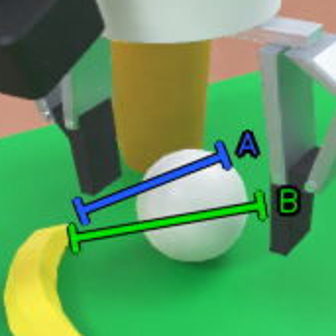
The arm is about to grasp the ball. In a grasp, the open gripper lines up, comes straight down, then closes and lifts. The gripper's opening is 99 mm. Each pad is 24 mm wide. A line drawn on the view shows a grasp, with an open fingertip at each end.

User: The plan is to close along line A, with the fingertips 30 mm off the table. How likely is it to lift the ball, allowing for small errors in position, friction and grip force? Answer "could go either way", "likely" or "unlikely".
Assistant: unlikely
